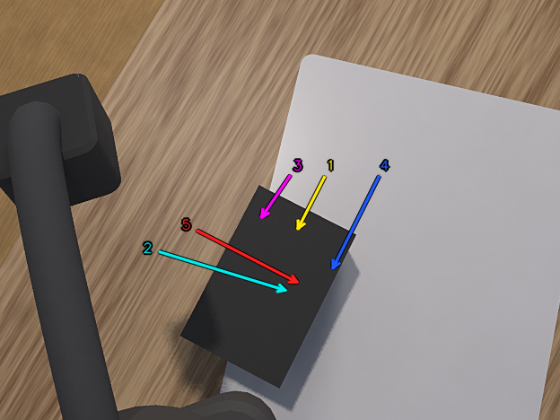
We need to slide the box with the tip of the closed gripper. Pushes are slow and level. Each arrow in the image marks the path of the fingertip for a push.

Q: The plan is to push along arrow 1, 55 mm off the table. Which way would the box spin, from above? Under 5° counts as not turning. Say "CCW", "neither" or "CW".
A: neither

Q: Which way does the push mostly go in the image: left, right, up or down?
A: down

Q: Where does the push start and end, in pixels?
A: From (324, 176) to (298, 228)
